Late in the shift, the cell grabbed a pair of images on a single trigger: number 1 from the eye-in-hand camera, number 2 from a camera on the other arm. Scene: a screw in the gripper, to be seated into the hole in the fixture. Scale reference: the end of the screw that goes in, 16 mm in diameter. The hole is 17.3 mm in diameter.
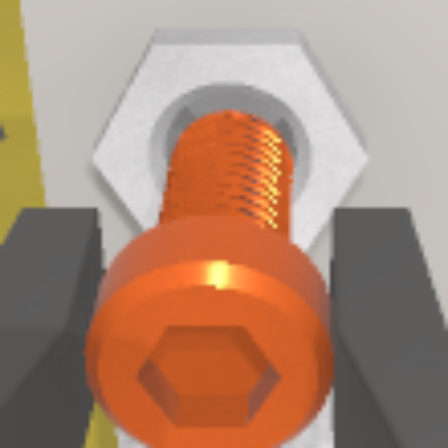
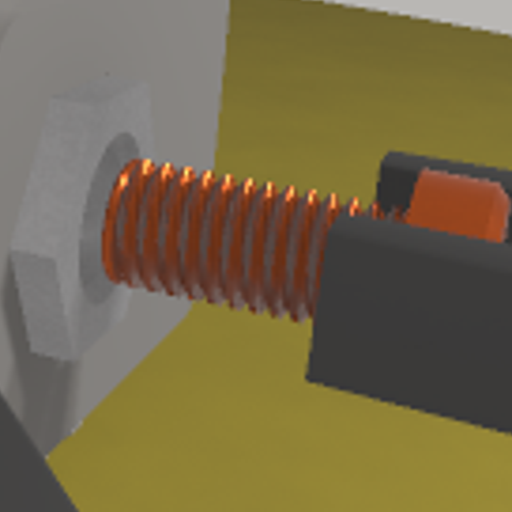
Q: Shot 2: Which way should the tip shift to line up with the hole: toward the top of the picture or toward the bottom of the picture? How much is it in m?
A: down, 0.0001 m

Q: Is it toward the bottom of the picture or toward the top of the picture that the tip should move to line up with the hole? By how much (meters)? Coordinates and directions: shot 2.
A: down, 0.0001 m

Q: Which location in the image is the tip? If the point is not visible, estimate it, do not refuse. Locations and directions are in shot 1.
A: (231, 163)

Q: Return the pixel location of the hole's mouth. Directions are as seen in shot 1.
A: (229, 159)

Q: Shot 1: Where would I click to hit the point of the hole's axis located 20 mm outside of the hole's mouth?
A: (221, 238)

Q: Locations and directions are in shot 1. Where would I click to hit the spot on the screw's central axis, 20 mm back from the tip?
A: (223, 244)

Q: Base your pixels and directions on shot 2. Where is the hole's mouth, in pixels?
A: (112, 218)

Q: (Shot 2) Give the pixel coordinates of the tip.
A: (123, 220)

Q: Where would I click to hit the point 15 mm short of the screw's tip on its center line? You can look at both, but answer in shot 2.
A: (241, 243)

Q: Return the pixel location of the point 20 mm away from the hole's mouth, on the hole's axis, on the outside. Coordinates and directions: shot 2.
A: (270, 250)

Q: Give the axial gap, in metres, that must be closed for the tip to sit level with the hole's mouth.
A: 0.0013 m

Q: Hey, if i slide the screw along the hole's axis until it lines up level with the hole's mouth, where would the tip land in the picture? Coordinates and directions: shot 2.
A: (113, 218)

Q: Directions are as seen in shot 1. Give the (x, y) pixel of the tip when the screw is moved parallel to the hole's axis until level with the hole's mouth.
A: (232, 159)
